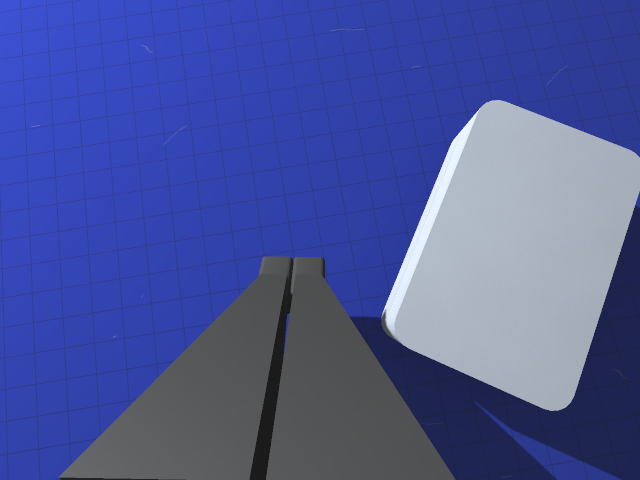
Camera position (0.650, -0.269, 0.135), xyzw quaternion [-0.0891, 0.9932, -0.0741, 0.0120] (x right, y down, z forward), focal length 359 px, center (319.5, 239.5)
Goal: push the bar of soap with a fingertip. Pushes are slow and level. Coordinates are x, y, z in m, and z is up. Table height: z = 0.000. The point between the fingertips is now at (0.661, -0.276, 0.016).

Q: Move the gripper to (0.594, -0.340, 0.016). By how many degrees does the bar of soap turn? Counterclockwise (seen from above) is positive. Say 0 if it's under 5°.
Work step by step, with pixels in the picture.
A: The push goes from (294, 267) to (515, 121).
In the picture, it goes mostly right.
The center of mass is at (503, 250). Projected to the push's height, it's at (507, 249).
The push's line passes above the center of mass.
Pushing right, above the center of mass, turns it clockwise.
Answer: -20
